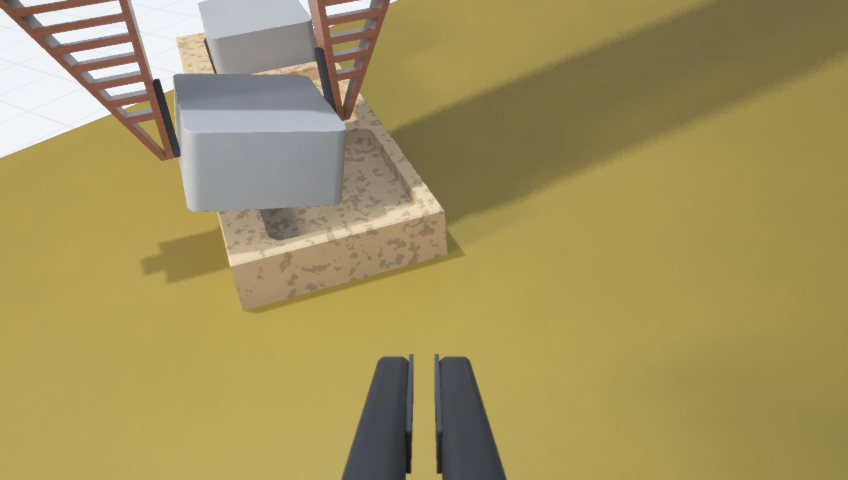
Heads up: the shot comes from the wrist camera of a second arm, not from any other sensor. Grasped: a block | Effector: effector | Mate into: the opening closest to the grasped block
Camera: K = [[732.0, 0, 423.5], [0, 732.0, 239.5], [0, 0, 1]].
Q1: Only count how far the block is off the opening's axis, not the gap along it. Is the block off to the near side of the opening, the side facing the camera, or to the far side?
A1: near

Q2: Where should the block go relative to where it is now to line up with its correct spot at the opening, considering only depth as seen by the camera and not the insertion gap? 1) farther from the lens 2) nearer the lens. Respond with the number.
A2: 1

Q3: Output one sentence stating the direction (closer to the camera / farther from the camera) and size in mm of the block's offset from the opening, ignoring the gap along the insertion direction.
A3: The block is 2 mm closer to the camera.

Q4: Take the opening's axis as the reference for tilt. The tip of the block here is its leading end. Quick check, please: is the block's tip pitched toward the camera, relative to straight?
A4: Yes

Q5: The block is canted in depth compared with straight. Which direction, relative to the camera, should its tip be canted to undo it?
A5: Away from the camera

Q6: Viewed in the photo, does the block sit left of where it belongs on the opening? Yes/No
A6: Yes

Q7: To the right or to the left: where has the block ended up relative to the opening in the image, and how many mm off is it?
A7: To the left, 21 mm

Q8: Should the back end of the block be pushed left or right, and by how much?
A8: Left, 12°

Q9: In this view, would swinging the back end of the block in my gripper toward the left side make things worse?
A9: No
